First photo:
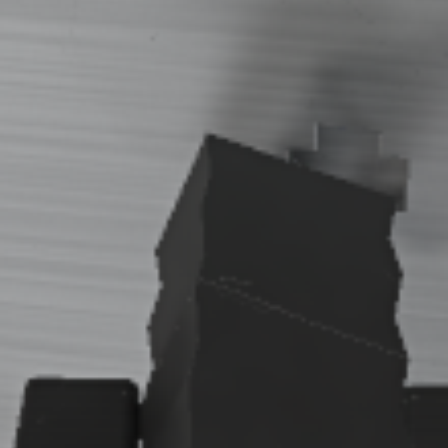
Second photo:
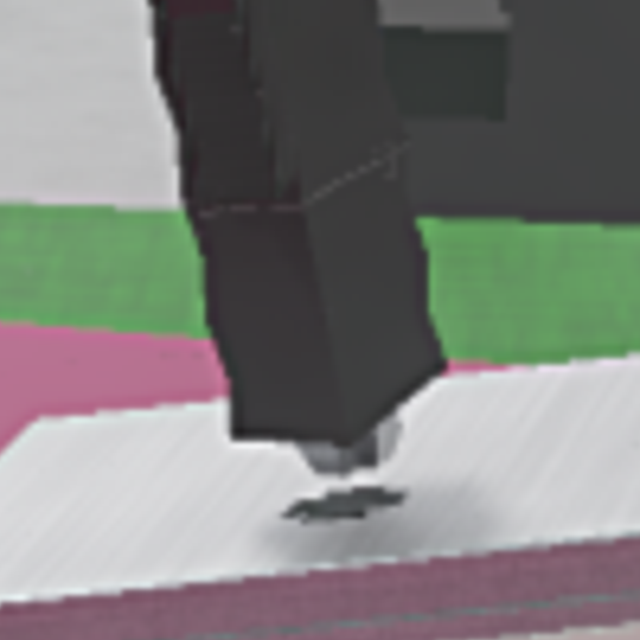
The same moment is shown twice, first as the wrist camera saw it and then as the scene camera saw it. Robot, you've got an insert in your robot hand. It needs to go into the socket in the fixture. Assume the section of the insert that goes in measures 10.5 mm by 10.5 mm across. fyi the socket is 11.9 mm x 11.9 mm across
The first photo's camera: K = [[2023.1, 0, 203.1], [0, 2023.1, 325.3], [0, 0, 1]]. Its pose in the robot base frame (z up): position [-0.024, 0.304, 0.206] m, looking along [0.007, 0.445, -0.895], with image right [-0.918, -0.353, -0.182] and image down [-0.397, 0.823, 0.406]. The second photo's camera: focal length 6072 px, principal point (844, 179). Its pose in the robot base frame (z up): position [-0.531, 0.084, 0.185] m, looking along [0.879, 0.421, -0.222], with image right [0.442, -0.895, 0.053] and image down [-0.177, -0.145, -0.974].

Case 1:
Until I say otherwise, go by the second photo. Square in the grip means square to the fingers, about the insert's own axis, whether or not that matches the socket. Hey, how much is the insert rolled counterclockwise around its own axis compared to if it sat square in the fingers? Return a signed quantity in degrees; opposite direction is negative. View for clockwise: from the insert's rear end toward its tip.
-20.9
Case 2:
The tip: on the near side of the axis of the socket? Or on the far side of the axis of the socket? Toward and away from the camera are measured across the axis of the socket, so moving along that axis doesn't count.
Far side
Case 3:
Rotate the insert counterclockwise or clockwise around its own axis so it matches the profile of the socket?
Counterclockwise
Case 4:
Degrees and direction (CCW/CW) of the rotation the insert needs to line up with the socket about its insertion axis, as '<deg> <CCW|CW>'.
20.9 CCW
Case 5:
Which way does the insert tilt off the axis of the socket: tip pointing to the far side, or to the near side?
Far side
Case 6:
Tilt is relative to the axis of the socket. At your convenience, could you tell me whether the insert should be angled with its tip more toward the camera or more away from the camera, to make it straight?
Toward
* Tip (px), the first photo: (275, 190)
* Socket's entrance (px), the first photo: (346, 181)
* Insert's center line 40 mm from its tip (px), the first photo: (270, 444)
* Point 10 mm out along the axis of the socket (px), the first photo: (332, 235)
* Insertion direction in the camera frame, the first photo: [0.18, -0.57, 0.80]
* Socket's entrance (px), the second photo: (344, 503)
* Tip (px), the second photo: (352, 462)
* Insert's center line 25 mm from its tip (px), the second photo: (306, 230)
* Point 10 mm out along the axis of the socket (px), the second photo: (329, 406)
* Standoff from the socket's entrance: 2.5 mm
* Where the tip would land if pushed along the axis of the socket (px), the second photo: (355, 486)
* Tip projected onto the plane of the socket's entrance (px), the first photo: (279, 177)
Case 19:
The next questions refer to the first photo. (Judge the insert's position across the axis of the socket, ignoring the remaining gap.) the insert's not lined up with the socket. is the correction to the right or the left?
to the right
